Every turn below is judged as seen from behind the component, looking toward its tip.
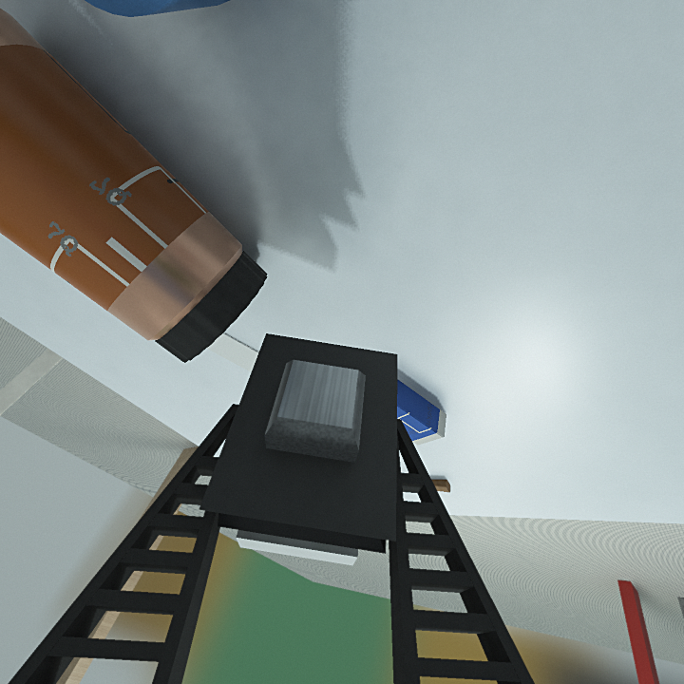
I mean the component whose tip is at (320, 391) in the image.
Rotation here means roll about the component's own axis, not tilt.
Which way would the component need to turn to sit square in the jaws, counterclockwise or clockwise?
clockwise
